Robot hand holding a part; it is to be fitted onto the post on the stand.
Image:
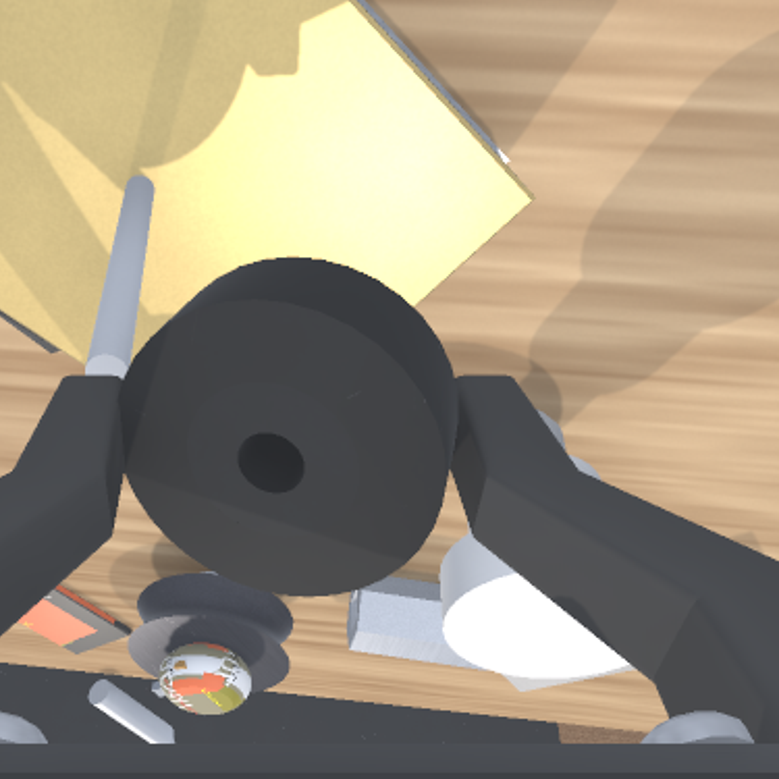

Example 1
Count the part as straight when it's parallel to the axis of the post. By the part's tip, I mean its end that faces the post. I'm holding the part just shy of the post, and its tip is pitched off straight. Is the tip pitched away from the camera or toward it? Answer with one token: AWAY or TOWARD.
AWAY
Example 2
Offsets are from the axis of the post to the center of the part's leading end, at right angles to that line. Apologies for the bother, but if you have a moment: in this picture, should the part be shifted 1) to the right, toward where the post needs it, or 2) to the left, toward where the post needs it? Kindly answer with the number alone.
2
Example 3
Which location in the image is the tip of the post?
[106, 373]
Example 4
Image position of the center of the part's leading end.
[304, 402]
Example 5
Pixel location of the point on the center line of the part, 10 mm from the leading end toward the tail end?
[280, 446]
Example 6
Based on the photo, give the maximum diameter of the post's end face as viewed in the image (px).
44
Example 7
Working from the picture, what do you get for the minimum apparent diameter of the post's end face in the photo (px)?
36
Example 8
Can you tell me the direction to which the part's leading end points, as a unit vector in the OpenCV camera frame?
[0.32, -0.51, 0.80]
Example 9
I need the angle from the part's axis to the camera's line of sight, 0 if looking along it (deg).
31
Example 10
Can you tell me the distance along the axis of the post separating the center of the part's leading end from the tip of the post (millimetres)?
6.1
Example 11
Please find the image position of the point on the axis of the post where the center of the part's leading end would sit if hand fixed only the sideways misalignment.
[101, 402]
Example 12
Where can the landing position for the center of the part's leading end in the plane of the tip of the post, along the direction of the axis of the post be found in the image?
[299, 374]
